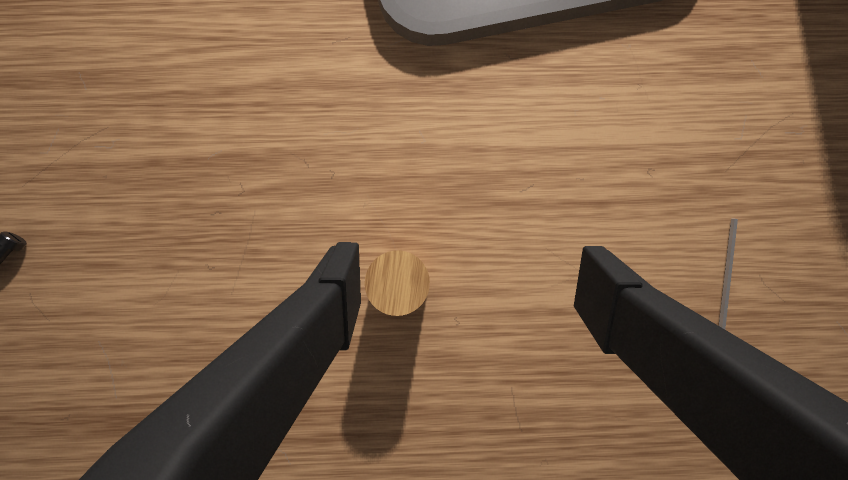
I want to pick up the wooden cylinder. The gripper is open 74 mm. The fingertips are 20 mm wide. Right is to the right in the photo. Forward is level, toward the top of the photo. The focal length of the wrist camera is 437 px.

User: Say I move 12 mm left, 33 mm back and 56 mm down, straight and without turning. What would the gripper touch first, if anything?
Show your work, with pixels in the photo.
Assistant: Path of the gripper's tip: (469, 275) to (429, 357)
Height above the table: 81 mm to 25 mm
Nothing is in the way.
Answer: Nothing
